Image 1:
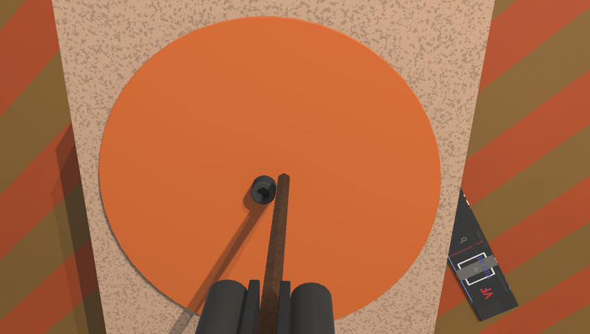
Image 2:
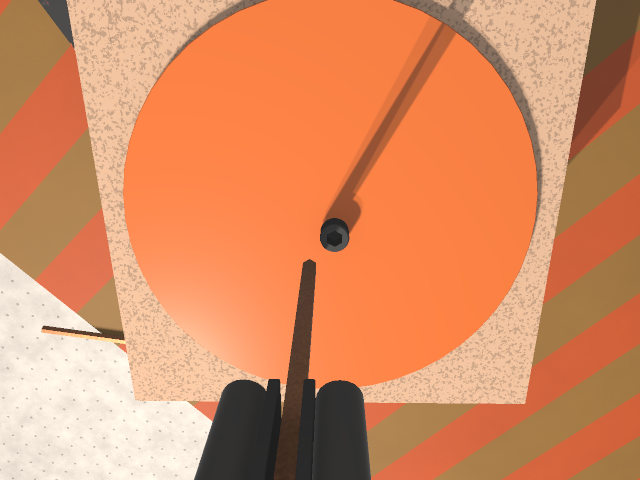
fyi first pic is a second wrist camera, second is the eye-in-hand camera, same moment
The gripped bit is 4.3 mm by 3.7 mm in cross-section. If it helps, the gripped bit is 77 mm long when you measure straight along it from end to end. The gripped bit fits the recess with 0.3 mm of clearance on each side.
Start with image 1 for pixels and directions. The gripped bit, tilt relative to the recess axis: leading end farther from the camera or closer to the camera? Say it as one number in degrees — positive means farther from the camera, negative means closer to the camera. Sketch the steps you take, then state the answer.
If it were straight, the gripped bit would be seen about 23° from end-on
It's seen about 23° from end-on
Its tail end leans 23 - 23 = 0°
Answer: 0

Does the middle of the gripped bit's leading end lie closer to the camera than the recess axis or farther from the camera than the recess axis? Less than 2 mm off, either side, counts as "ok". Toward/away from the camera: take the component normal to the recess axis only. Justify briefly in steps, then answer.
Image 1: leading end at [284, 178], recess at [263, 193]
Image 2: leading end at [309, 265], recess at [334, 238]
Let g be the gap along the axis, d the offset away from image 1's camera, and s the offset to the right in image 1
s ≈ 6.1 mm
In image 1 it looks -6.1 mm out along the axis: 0.43 g + 0.9 d - 0.04 s = -6.1
In image 2 it looks 7.4 mm out along the axis: 0.35 g - 0.93 d - 0.14 s = 7.4
Solving: g = 2.8 mm, d = -7.8 mm
Answer: Closer

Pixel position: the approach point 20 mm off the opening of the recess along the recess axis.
[257, 222]

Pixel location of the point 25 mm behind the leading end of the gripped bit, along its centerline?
[280, 215]

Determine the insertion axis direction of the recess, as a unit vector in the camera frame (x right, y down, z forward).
[0.02, -0.37, 0.93]

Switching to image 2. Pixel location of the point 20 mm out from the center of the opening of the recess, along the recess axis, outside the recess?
[335, 267]

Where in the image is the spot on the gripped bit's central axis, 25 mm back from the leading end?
[305, 307]

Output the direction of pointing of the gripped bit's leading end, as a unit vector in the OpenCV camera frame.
[0.02, -0.37, 0.93]

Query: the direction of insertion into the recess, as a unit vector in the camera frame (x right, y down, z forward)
[0.02, -0.37, 0.93]

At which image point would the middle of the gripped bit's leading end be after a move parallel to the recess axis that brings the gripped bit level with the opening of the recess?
[310, 261]

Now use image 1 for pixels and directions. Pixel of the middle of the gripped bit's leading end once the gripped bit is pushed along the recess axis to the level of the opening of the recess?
[284, 175]
